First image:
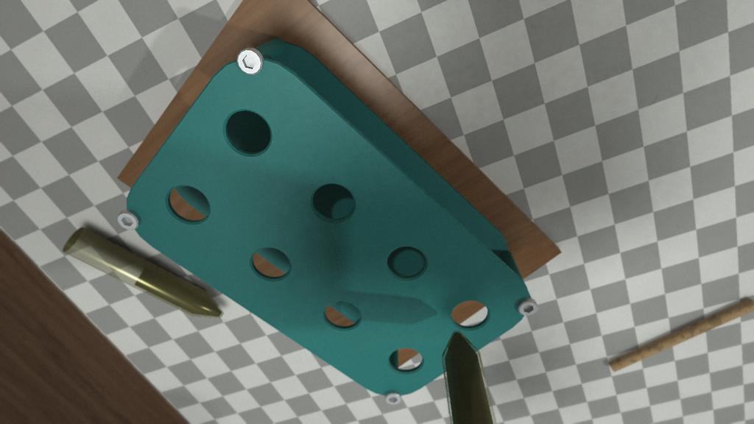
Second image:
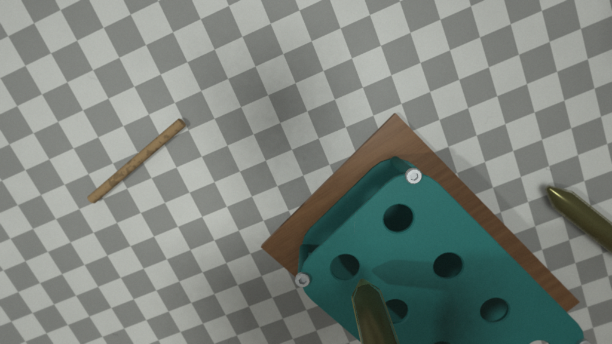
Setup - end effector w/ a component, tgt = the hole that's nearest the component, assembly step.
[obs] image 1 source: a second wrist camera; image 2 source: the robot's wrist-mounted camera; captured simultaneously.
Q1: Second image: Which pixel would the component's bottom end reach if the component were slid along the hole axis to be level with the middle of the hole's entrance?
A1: (359, 269)
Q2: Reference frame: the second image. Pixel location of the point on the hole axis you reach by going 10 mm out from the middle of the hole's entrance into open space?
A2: (347, 279)
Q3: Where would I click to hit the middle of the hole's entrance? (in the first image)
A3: (470, 316)
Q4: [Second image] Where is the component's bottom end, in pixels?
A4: (362, 281)
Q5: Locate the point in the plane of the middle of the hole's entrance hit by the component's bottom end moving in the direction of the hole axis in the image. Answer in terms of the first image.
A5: (453, 313)
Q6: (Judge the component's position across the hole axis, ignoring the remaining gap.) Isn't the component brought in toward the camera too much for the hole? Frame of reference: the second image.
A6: No
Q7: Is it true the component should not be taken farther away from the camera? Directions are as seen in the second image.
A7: Yes
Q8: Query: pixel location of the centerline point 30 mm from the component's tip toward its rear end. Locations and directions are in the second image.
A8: (376, 330)
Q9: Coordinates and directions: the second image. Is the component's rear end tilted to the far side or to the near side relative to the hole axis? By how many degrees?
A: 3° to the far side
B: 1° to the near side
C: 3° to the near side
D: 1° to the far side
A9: A
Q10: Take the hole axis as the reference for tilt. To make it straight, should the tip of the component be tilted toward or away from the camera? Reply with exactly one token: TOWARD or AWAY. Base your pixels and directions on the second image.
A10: AWAY
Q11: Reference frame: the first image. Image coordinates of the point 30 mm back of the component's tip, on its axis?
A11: (469, 406)
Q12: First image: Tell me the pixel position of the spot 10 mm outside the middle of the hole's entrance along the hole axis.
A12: (475, 335)
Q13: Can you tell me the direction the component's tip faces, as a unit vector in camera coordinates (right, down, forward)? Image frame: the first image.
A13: [0.04, -0.43, 0.90]
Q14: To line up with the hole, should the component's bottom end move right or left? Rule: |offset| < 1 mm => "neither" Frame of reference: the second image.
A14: Left
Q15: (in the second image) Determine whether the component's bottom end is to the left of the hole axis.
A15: No
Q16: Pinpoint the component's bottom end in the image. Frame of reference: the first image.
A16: (456, 333)
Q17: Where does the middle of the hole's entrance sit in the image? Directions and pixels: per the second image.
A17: (345, 268)
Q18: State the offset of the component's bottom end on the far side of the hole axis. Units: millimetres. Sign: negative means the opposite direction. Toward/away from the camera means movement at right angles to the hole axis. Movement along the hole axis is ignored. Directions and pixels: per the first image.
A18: -2.5
